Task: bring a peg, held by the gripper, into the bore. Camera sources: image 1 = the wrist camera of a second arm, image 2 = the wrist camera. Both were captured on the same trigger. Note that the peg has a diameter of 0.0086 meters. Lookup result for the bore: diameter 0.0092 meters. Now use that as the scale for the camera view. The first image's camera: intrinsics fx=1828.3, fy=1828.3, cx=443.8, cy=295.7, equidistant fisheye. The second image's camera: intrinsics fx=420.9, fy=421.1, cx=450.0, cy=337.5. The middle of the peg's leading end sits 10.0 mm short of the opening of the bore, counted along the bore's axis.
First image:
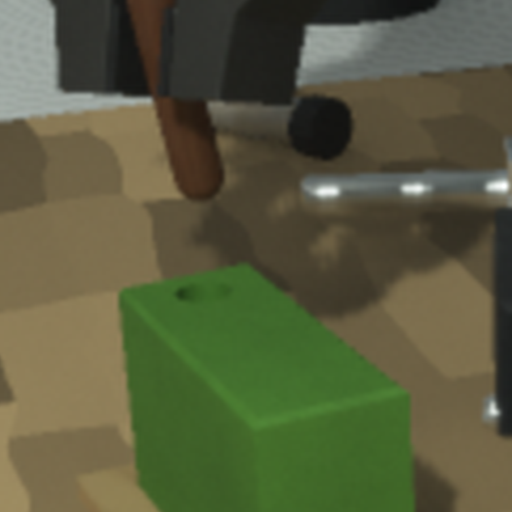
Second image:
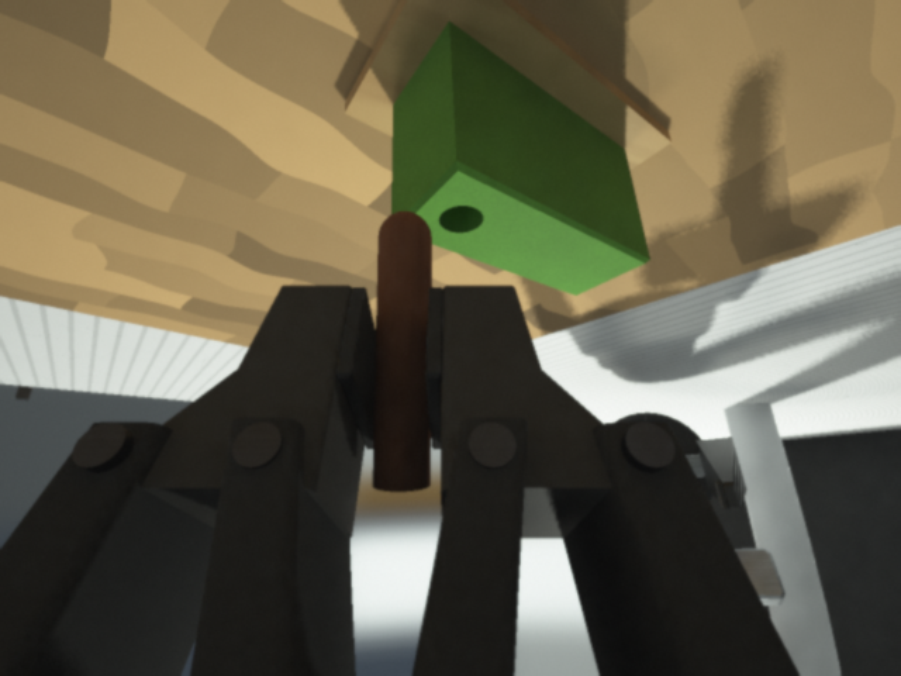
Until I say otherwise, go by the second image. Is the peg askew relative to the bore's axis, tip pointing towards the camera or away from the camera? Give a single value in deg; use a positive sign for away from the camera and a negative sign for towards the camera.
-13
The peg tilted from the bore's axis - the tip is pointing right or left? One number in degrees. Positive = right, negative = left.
2
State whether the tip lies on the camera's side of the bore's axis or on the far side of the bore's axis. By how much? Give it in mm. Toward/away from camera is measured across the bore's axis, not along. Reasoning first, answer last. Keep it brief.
The second image: tip at x=405, y=213, bore at x=461, y=219
The first image: tip at x=204, y=197, bore at x=204, y=292
Let g be the gap along the axis, d the offset away from the second image's camera, and s the offset to the right in the second image
s ≈ -10.0 mm
In the second image it looks -1.5 mm out along the axis: 0.81 g + 0.58 d + 0.04 s = -1.5
In the first image it looks 15.9 mm out along the axis: 0.94 g - 0.28 d - 0.21 s = 15.9
Solving: g = 10.0 mm, d = -15.8 mm
Final answer: Camera's side, 15.8 mm
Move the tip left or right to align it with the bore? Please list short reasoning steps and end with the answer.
Tip at x=405, y=213, bore at x=461, y=219
Gap along the axis ≈ 10.0 mm
Pushed straight in, it lands at x=405, y=164
Its miss has a component of 53.4 px left
Scale that way ≈ 5.36 px/mm
Offset = 53.4 / 5.36 = 10.0 mm
Final answer: Right
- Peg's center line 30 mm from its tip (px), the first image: x=163, y=37
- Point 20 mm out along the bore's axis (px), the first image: x=194, y=173
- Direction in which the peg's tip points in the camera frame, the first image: [0.16, 0.84, 0.52]
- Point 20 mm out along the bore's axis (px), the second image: x=465, y=309
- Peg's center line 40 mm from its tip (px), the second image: x=401, y=470
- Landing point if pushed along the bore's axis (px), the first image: x=209, y=253
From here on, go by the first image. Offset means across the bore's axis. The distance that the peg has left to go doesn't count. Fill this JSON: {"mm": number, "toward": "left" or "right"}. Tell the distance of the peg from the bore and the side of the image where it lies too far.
{"mm": 1.3, "toward": "right"}
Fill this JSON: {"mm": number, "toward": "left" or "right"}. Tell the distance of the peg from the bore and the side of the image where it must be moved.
{"mm": 1.3, "toward": "left"}
